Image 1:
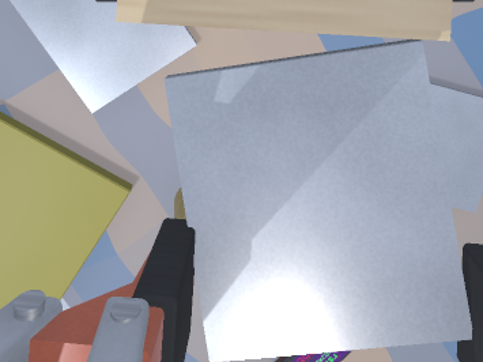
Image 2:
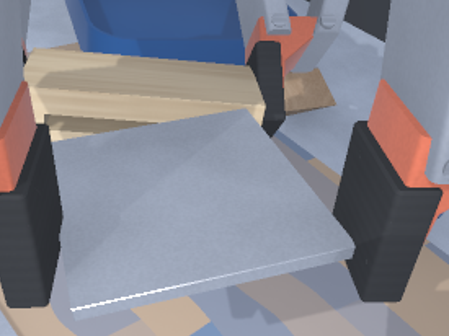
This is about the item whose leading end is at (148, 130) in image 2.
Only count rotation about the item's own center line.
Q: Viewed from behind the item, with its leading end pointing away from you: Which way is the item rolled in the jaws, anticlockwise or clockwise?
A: Anticlockwise
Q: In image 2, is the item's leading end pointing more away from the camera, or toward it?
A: Away
